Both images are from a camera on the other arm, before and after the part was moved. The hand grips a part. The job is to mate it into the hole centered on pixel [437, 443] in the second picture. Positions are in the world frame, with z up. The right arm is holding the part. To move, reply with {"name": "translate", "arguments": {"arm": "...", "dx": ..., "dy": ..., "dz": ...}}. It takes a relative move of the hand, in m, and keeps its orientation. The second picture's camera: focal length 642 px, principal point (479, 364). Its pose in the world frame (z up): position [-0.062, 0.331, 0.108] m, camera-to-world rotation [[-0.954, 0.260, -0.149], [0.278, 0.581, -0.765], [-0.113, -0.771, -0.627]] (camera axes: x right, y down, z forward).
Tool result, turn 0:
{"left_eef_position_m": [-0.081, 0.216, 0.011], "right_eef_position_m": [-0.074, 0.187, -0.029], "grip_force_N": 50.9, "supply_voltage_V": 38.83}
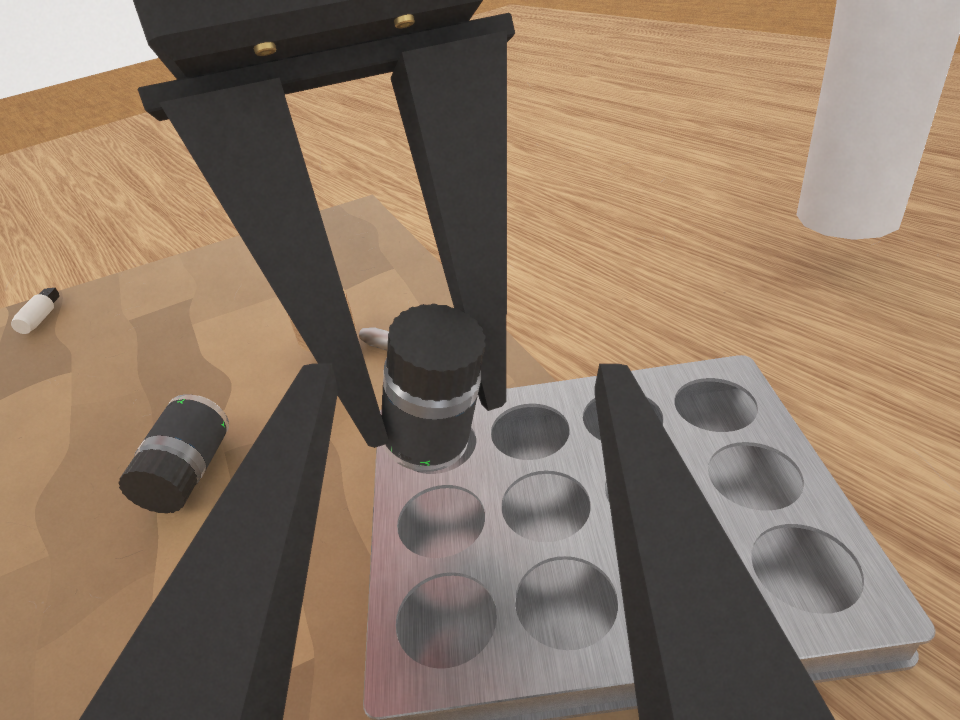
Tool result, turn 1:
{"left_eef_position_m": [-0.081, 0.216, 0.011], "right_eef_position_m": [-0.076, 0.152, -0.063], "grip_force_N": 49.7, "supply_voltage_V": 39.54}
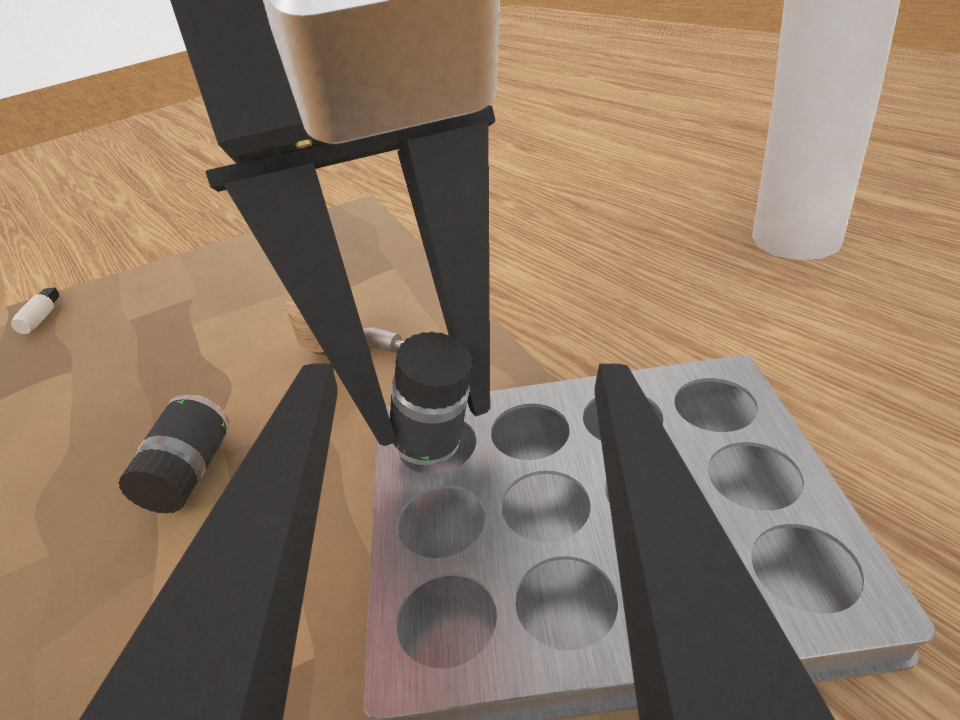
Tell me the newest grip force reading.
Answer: 49.7 N

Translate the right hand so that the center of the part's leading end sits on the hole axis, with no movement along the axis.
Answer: {"name": "translate", "arguments": {"arm": "right", "dx": -0.005, "dy": 0.000, "dz": 0.000}}
